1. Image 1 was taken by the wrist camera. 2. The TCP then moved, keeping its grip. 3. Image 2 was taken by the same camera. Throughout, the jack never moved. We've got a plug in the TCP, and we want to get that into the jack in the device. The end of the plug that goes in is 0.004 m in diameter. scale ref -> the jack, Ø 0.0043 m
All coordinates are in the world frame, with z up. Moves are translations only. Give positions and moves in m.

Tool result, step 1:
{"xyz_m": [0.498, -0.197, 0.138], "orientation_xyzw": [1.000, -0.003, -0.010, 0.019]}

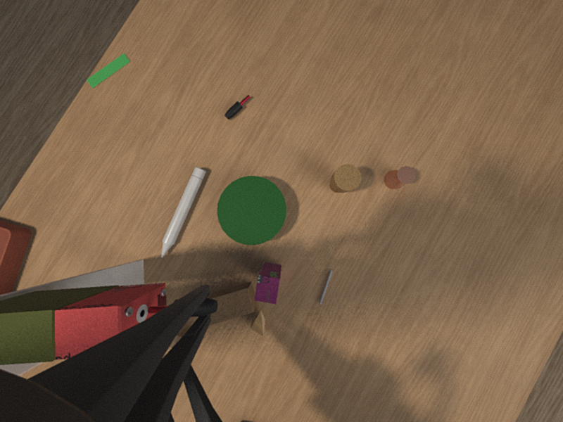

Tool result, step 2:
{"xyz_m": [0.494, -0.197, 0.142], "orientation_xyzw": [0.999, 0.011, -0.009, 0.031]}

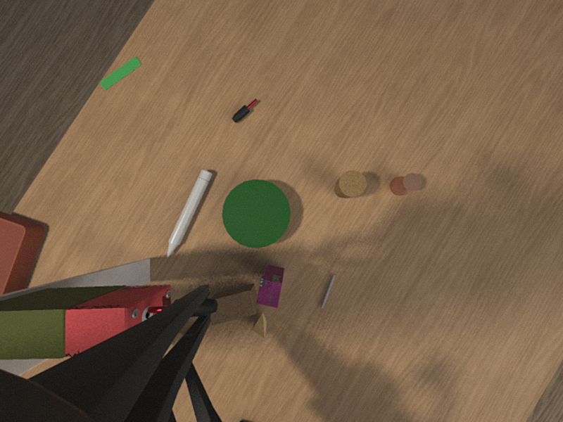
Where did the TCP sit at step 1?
[0.498, -0.197, 0.138]
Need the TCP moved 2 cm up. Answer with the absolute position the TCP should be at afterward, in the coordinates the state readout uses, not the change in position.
[0.494, -0.197, 0.162]
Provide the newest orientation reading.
[0.999, 0.011, -0.009, 0.031]
